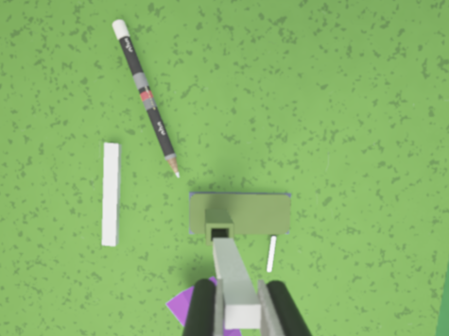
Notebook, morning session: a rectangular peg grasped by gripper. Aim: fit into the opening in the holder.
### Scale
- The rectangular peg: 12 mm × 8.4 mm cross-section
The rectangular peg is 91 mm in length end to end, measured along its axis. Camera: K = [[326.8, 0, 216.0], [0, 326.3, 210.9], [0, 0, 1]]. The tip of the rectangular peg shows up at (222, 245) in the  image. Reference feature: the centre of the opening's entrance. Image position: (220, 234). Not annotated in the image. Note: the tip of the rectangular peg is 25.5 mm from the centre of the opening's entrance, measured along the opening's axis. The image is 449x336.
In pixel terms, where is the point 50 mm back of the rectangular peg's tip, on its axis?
(231, 273)
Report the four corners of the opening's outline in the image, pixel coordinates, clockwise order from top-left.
(211, 228), (229, 228), (229, 241), (210, 241)
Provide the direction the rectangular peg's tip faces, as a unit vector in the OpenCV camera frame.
[-0.06, -0.17, 0.98]
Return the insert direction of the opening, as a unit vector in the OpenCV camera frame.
[-0.05, -0.17, 0.98]
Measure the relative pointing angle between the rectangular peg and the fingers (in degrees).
4.6 degrees
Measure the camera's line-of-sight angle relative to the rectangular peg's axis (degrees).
16.0 degrees
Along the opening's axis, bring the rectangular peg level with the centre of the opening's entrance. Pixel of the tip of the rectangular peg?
(220, 235)
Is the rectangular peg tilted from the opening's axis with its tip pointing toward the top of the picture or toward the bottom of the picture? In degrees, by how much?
0.0 degrees
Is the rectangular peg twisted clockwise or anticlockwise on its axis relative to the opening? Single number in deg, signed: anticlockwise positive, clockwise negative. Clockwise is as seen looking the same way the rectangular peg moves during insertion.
0.0
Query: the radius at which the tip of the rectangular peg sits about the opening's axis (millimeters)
0 mm
